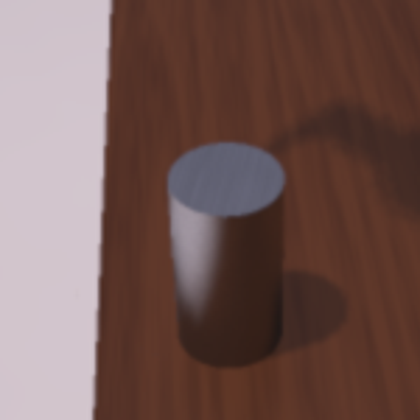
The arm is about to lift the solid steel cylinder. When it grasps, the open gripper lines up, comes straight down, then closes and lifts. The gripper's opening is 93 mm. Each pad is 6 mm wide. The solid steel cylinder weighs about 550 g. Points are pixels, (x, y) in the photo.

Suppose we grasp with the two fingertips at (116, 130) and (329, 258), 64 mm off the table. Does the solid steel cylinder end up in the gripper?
Yes
